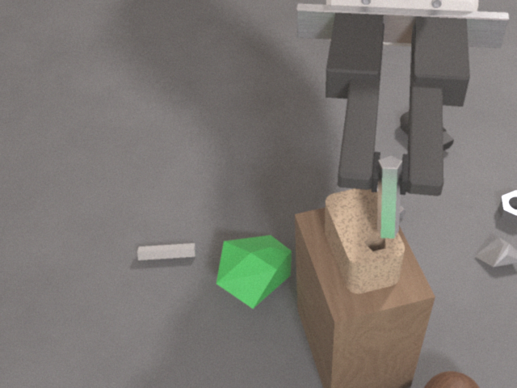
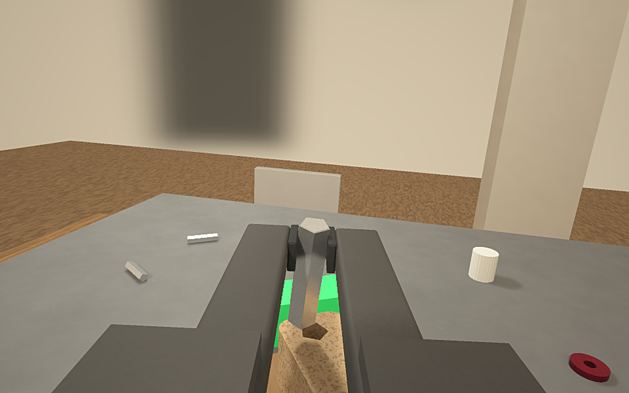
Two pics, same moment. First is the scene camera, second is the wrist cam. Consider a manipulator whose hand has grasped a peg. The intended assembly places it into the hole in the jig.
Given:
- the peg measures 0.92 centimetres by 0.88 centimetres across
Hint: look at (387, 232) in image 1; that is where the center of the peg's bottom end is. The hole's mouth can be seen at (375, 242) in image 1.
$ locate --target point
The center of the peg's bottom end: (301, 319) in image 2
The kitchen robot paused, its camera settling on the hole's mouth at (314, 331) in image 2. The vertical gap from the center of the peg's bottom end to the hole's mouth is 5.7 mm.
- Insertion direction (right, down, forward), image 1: [0.06, 0.66, 0.75]
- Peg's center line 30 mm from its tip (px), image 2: (311, 245)
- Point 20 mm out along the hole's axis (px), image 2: (317, 279)
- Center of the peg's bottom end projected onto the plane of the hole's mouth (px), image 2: (300, 334)
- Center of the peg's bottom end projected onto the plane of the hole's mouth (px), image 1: (386, 240)
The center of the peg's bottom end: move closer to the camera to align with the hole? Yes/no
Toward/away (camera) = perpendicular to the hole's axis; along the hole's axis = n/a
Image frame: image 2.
No
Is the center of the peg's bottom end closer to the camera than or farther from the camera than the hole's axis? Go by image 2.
Closer
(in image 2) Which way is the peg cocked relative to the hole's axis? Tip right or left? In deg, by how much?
Left, 4 degrees
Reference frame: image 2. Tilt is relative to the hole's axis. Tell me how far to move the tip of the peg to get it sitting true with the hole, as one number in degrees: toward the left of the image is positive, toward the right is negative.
-4°
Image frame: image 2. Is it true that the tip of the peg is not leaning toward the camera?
Yes
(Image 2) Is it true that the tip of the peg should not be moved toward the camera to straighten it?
No
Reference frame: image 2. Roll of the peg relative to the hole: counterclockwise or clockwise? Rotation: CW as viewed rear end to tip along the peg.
Clockwise
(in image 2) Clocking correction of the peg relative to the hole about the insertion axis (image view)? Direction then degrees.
CCW 24 deg
